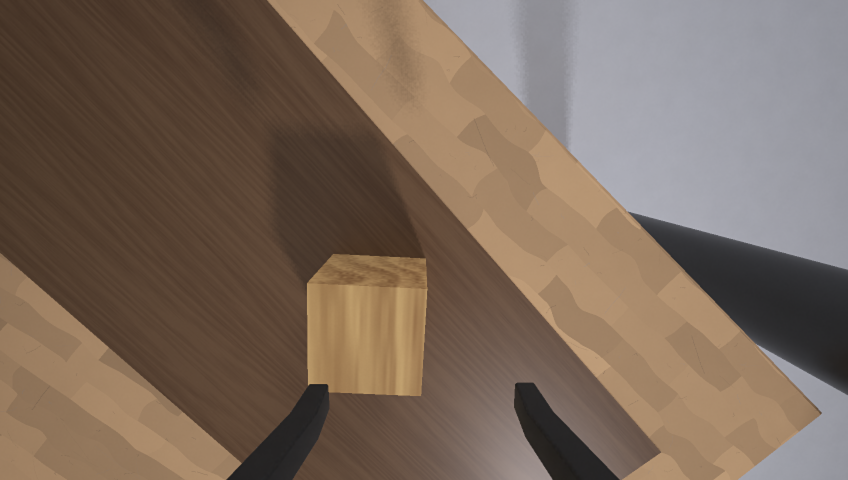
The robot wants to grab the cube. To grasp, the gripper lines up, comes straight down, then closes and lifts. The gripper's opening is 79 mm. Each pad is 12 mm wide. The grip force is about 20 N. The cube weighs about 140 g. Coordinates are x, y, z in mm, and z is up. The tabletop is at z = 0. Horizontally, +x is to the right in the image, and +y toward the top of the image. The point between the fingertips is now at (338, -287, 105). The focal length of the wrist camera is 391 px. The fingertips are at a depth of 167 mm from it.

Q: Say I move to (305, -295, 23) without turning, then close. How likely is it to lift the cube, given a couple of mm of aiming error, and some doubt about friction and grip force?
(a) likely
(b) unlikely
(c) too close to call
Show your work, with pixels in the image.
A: Open fingertips: (307, 330) and (431, 329)
Their height above the table: 23 mm
Way in: clear.
The fingers overlap it by 39 mm from their tips.
Width at the pads: 62 mm
Once gripped, the pads press on it head-on.
Weight: about 140 g
Center of mass: (372, 318), 12 mm horizontally from the middle of where it's gripped
The pads can hold that.
Answer: a
